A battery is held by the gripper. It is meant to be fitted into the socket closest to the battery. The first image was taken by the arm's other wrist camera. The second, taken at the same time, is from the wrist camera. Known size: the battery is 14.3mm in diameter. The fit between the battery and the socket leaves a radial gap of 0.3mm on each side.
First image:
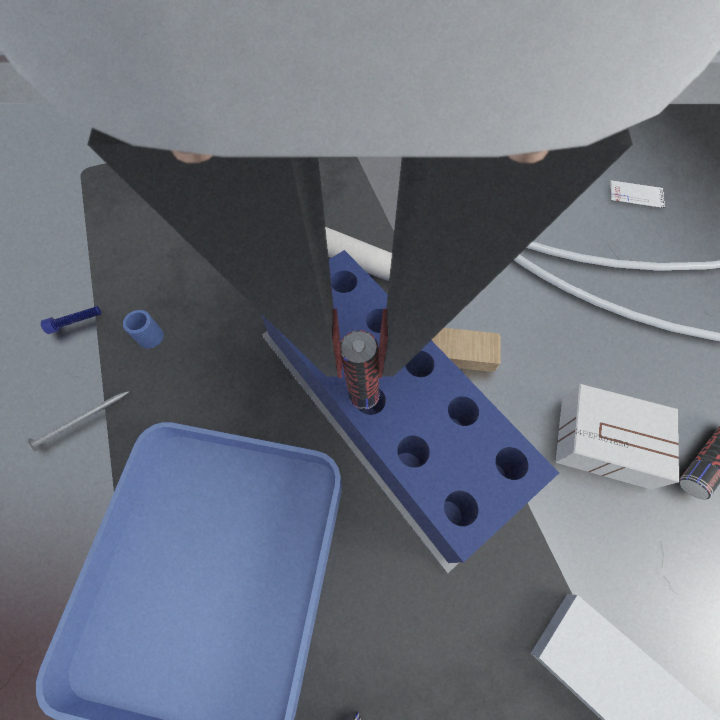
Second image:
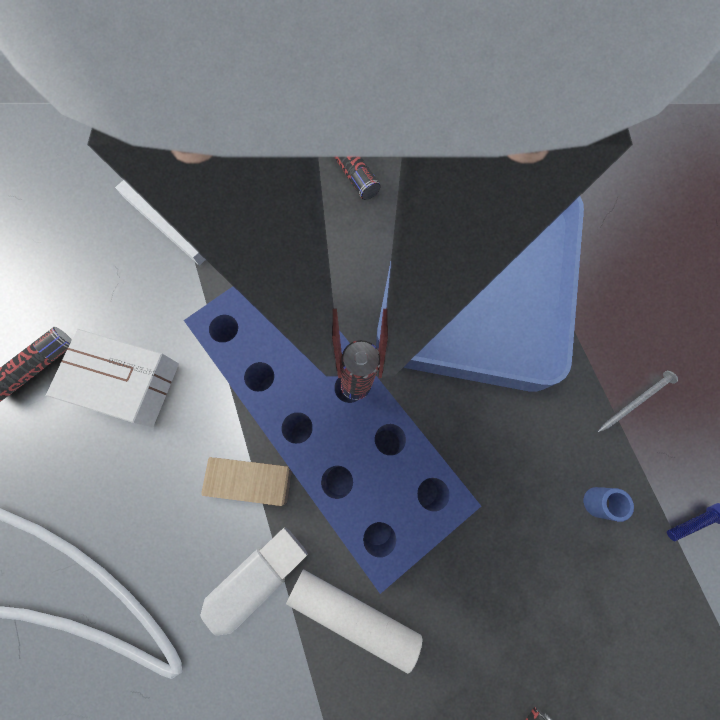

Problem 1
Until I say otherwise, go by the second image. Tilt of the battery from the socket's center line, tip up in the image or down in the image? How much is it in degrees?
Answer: down, 0.1°
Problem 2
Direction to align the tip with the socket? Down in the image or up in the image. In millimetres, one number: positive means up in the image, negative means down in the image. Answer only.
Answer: 0.0
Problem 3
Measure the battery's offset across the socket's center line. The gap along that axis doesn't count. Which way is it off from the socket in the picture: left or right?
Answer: Right
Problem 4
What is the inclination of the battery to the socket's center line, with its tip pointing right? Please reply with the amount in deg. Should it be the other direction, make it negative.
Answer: -2.7
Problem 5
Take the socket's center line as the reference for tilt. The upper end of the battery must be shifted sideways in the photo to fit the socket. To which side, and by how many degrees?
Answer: Left, 2.7°
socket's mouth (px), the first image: (370, 400)
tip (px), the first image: (364, 395)
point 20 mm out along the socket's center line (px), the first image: (371, 384)
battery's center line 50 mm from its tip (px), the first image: (358, 346)
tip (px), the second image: (355, 385)
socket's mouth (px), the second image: (349, 387)
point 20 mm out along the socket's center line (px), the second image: (348, 379)
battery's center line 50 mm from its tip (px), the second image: (361, 358)
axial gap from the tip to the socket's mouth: 6.6 mm
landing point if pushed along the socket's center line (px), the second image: (356, 387)
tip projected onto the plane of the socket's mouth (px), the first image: (363, 400)
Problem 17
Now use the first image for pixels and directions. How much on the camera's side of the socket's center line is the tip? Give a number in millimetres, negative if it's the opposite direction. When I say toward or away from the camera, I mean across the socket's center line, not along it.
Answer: 0.2
